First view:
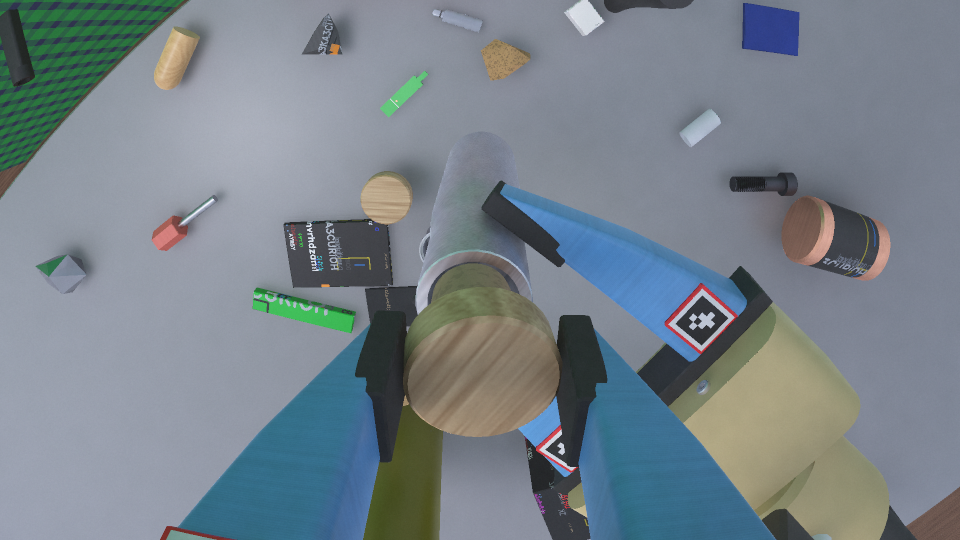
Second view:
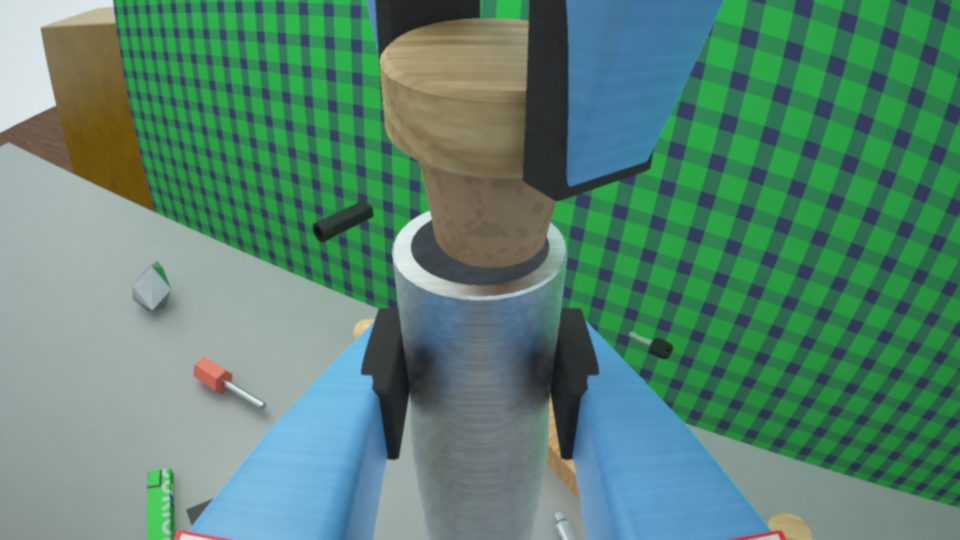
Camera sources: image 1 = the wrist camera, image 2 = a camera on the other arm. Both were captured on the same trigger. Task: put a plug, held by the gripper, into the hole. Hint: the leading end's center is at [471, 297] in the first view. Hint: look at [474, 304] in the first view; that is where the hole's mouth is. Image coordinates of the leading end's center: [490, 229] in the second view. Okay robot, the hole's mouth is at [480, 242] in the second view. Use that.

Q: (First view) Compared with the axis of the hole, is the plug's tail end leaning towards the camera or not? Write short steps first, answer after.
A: Leading end at [471, 297]
30 mm back along its center line: [482, 372]
If it were straight, that would be at [467, 366]
The difference has a component of 6.1 px away from the camera
At about 3.76 px/mm, that's 6.1 / 3.76 = 1.6 mm
Its tail end leans asin(1.6 / 30) = 3° that way, so its leading end points towards the camera
So: no

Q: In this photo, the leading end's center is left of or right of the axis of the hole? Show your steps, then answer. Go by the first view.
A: Leading end at [471, 297], hole at [474, 304]
Gap along the axis ≈ 1.4 mm
Pushed straight in, it lands at [471, 294]
Its miss has a component of 3.0 px left
Scale that way ≈ 3.8 px/mm
Offset = 3.0 / 3.8 = 0.8 mm
So: left

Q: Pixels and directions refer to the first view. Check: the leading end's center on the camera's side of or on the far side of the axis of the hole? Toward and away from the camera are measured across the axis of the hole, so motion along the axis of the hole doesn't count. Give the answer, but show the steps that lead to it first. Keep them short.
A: The first view: leading end at [471, 297], hole at [474, 304]
The second view: leading end at [490, 229], hole at [480, 242]
Let g be the gap along the axis, d the offset away from the first view's camera, and s the offset to the right in the first view
s ≈ -0.8 mm
In the first view it looks -1.7 mm out along the axis: 0.5 g + 0.87 d = -1.7
In the second view it looks 2.4 mm out along the axis: 0.84 g - 0.29 d - 0.46 s = 2.4
Solving: g = 1.5 mm, d = -2.8 mm
So: camera's side

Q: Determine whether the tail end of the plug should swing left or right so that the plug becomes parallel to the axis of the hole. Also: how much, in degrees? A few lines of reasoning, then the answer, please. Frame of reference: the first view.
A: Leading end at [471, 297]
30 mm back along its center line: [482, 372]
If it were straight, that would be at [467, 366]
The difference has a component of 15.9 px right
At about 4.71 px/mm, that's 15.9 / 4.71 = 3.4 mm
Its tail end leans asin(3.4 / 30) = 7° that way, so its leading end points left
So: 7° left

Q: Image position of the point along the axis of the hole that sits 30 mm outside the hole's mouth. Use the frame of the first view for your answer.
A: [470, 372]

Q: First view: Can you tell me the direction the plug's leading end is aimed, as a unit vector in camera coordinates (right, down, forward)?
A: [-0.09, -0.49, 0.87]

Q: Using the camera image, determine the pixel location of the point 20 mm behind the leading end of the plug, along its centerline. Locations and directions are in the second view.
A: [493, 131]

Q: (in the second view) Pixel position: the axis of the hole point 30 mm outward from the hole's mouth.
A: [480, 78]

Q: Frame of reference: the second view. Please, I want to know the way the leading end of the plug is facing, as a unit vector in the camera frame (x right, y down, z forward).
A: [-0.01, 0.73, 0.68]

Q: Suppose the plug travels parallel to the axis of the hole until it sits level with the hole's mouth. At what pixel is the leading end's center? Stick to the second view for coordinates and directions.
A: [490, 236]

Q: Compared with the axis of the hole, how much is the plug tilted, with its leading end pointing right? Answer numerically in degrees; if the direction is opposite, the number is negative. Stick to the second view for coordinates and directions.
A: -1

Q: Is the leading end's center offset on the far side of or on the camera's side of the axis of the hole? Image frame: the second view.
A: far side

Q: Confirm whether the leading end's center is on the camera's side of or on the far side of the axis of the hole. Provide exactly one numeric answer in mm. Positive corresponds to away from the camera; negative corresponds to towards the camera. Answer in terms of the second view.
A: 2.2
